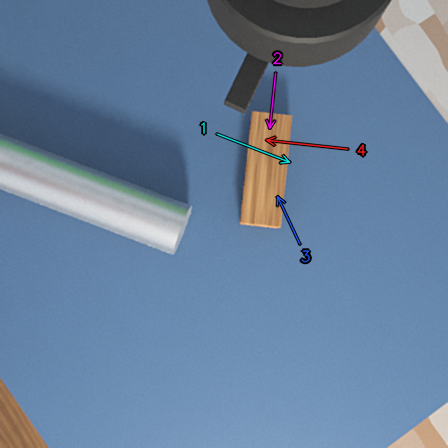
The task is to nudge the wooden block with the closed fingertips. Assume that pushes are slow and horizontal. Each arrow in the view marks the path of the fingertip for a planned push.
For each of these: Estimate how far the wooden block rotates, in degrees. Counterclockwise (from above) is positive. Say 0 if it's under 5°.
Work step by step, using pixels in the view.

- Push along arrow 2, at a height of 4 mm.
Center of mass: (265, 170)
Path: (275, 72) to (269, 128)
The line of the push goes through the center of mass.
That leaves almost no lever to turn it.
Answer: 0
